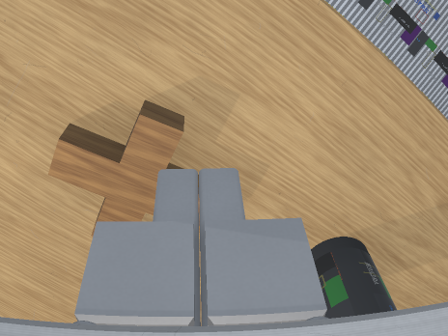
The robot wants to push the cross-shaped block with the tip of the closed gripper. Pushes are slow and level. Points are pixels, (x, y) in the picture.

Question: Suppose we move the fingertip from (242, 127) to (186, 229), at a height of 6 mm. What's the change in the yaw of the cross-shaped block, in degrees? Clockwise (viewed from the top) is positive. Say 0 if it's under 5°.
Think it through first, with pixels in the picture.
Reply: In the picture, it goes mostly down.
The center of mass is at (135, 178). Projected to the push's height, it's at (136, 173).
The push's line passes right of the center of mass.
Pushing down, right of the center of mass, turns it clockwise.
Answer: 51
